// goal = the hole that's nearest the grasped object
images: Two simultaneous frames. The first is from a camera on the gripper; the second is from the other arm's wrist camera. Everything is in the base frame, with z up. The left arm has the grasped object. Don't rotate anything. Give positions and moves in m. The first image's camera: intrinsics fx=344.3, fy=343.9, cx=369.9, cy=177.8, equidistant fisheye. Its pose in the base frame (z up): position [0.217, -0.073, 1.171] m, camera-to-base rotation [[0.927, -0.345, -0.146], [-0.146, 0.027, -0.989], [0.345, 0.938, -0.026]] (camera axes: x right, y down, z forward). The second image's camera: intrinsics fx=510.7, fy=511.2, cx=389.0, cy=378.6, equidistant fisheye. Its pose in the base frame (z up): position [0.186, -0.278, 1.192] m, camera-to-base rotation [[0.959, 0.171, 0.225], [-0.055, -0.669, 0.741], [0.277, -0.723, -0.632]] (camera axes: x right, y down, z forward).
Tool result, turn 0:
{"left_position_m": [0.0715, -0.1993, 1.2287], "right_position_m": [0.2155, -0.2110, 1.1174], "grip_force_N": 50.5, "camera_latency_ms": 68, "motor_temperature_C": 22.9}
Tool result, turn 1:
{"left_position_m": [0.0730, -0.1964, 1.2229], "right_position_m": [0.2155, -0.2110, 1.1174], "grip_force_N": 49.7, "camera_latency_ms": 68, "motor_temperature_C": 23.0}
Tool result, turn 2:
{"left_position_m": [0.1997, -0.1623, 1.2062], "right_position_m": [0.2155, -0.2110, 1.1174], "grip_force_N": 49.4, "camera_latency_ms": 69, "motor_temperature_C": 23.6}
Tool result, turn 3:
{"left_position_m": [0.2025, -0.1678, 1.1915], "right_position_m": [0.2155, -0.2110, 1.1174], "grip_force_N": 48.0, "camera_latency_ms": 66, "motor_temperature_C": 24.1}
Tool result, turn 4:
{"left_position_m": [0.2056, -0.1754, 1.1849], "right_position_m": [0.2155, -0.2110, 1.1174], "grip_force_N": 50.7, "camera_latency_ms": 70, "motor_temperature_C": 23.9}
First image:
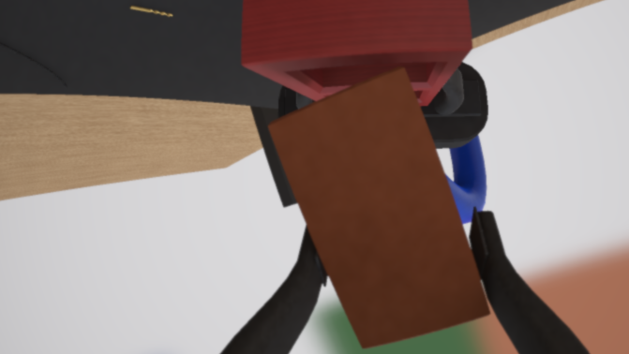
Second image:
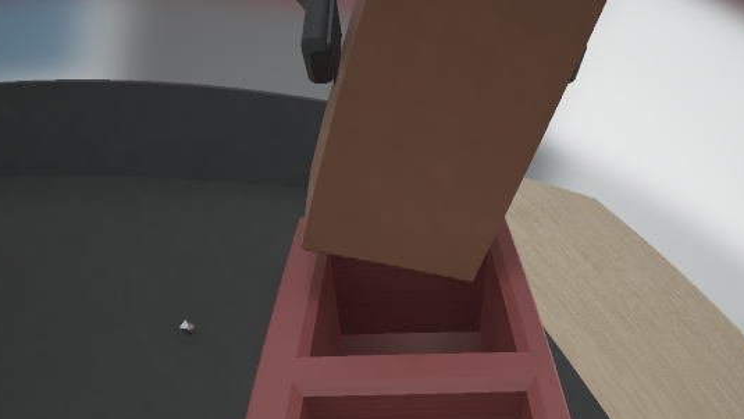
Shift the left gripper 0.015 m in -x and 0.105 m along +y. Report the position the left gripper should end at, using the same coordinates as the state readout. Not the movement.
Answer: [0.1906, -0.0704, 1.1849]
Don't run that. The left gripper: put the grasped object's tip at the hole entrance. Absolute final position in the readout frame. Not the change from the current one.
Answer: [0.2132, -0.1886, 1.1777]
